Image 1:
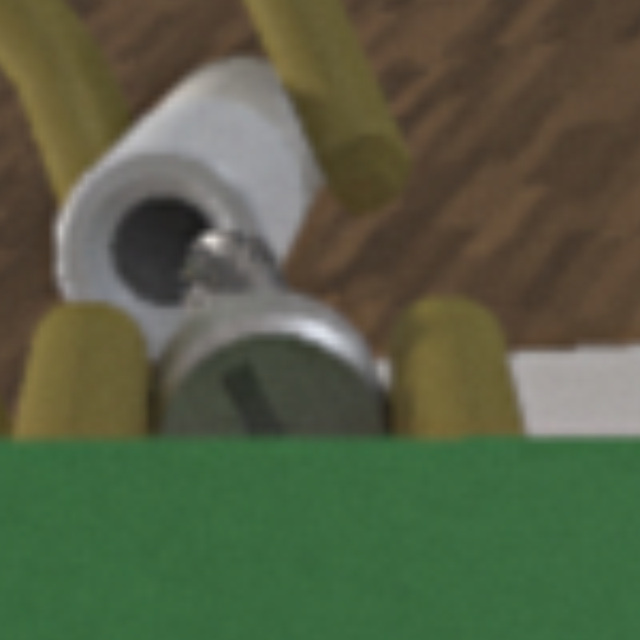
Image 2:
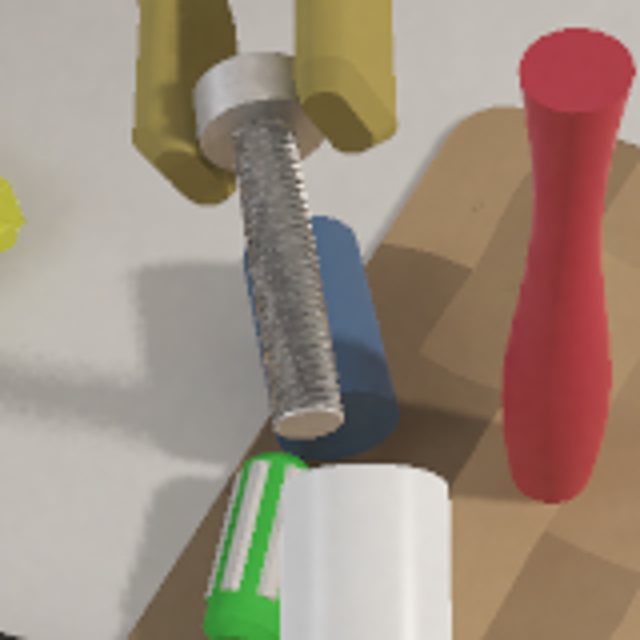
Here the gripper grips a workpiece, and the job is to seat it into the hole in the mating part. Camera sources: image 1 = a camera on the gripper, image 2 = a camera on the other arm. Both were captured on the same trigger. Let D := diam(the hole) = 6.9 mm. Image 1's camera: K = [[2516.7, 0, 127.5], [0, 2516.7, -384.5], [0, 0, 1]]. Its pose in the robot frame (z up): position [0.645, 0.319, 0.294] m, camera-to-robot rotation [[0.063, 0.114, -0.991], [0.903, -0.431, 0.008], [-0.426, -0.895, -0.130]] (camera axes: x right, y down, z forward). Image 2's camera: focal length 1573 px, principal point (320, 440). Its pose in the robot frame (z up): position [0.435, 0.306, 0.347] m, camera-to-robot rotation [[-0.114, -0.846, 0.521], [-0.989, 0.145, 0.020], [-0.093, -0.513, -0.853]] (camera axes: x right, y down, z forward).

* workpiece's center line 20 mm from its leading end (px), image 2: (276, 216)
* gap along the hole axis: 0.0058 m
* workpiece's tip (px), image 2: (309, 425)
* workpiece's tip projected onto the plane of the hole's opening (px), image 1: (243, 257)
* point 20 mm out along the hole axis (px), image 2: (364, 253)
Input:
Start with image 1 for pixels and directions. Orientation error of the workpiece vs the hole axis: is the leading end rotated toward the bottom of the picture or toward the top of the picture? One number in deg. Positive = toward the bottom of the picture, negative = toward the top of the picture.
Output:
-1
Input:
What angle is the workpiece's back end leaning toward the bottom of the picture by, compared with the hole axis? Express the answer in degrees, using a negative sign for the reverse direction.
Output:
1
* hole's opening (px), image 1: (161, 255)
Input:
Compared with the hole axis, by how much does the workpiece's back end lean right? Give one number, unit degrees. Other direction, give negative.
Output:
10
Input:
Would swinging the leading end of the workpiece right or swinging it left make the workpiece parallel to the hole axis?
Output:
right
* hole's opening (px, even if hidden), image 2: (365, 485)
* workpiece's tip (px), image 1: (231, 277)
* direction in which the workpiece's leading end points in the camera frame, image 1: [-0.01, 0.04, 1.00]
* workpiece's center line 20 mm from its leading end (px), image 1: (253, 365)
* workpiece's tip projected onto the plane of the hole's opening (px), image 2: (309, 492)
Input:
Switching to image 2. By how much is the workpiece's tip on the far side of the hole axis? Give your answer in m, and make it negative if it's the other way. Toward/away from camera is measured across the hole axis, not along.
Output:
0.0024
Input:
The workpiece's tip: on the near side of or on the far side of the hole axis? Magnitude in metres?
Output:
0.0024 m to the far side
